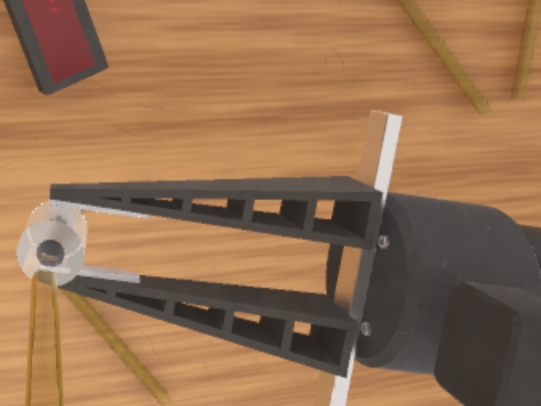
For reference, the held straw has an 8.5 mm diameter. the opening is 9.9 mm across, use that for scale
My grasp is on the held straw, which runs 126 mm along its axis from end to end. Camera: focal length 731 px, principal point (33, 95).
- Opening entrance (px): (50, 253)
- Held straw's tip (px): (44, 281)
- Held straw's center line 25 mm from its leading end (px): (44, 310)
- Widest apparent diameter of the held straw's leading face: 26 px
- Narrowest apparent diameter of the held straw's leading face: 25 px
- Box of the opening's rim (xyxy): [36, 239, 64, 267]
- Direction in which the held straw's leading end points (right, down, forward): [0.01, -0.08, 1.00]
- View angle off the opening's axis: 17°
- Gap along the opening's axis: 18.5 mm
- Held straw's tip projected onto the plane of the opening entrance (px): (49, 263)

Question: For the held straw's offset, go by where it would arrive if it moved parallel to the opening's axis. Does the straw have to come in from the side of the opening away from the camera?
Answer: Yes

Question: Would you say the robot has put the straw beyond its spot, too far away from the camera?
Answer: Yes

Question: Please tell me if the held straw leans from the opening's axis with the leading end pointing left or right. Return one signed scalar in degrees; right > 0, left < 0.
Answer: -5

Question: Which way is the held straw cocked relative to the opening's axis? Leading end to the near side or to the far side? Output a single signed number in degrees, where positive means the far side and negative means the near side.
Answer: 1

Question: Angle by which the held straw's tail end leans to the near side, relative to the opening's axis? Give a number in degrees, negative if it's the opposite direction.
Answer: 1
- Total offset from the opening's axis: 3.7 mm
